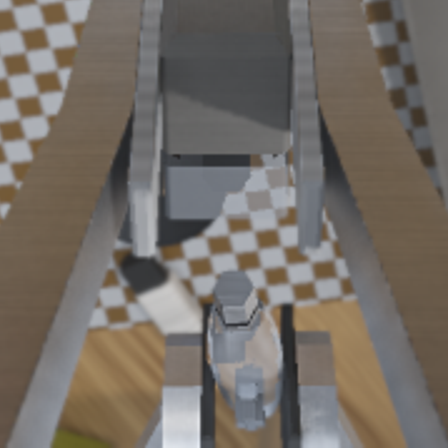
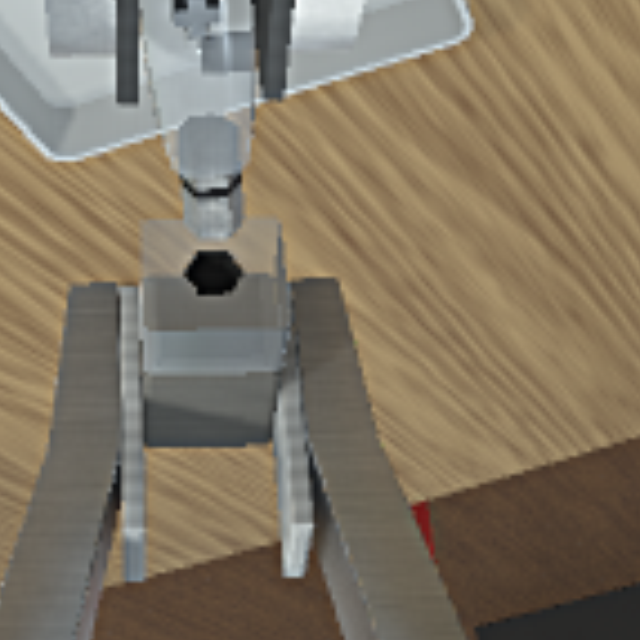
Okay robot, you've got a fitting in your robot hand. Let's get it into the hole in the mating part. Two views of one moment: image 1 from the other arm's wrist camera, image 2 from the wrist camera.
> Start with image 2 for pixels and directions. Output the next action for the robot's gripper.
Swing the fitting's back end 7° to the right and 16° nearer to the camera, pivoting on its tip. Move the fitting 4 mm further from the camera. Then push it straight in.
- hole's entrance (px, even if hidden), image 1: x=226, y=175
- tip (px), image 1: x=233, y=288
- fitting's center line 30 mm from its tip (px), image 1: x=252, y=387
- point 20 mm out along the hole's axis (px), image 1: x=227, y=298
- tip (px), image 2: x=214, y=224
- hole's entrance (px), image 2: x=214, y=272
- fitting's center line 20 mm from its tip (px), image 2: x=197, y=18
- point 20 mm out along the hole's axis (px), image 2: x=223, y=133
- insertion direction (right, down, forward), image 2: [0.07, 0.58, 0.81]
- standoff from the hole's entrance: 13 mm
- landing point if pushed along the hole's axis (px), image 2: x=208, y=310
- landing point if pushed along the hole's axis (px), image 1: x=233, y=204
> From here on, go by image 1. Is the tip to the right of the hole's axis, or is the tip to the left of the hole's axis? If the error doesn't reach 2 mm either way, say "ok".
ok
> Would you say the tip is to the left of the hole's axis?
no
